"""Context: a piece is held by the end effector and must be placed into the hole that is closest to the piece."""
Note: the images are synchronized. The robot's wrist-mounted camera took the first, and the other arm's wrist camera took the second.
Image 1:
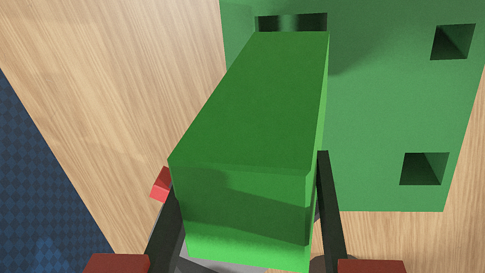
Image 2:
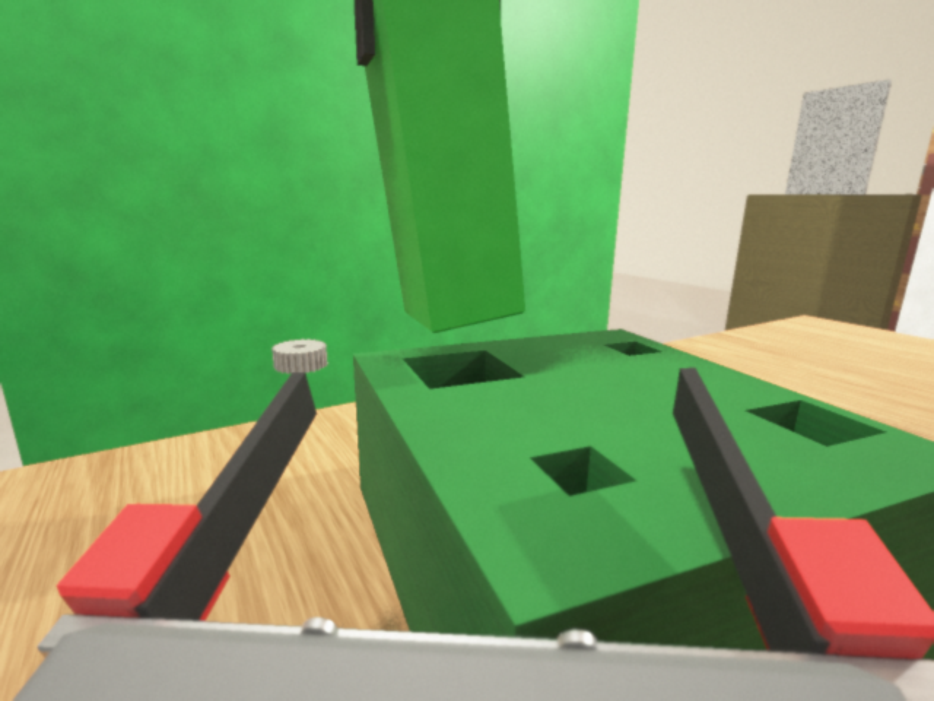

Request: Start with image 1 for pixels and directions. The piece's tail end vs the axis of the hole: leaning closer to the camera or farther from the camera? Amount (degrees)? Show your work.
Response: Tip at (291, 66)
50 mm back along its center line: (277, 108)
If it were straight, that would be at (293, 109)
The difference has a component of 1.9 px closer to the camera
At about 1.97 px/mm, that's 1.9 / 1.97 = 1.0 mm
Its tail end leans asin(1.0 / 50) = 1° that way, so its tip points farther from the camera
Final answer: Closer, 1 degree
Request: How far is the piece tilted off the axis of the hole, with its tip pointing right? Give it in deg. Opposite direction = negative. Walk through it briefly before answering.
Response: Tip at (291, 66)
50 mm back along its center line: (277, 108)
If it were straight, that would be at (293, 109)
The difference has a component of 15.4 px left
At about 2.26 px/mm, that's 15.4 / 2.26 = 6.8 mm
Its tail end leans asin(6.8 / 50) = 8° that way, so its tip points right
Final answer: 8
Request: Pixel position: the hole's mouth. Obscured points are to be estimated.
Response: (290, 49)
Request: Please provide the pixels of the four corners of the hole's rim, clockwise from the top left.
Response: (254, 16), (327, 12), (324, 80), (258, 82)
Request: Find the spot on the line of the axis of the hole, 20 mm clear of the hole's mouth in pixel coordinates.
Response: (291, 61)
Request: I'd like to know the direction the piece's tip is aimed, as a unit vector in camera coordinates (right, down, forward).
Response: [0.23, -0.53, 0.82]
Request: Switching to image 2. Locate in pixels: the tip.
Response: (462, 314)
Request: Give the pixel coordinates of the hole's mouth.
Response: (460, 367)
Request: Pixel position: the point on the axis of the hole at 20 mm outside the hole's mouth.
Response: (461, 322)
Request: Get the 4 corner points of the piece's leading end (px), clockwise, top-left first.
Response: (408, 314), (484, 298), (521, 313), (434, 333)
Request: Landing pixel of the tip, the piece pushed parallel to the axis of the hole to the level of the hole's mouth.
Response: (461, 368)
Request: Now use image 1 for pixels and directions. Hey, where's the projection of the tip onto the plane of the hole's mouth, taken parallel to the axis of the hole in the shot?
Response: (290, 51)
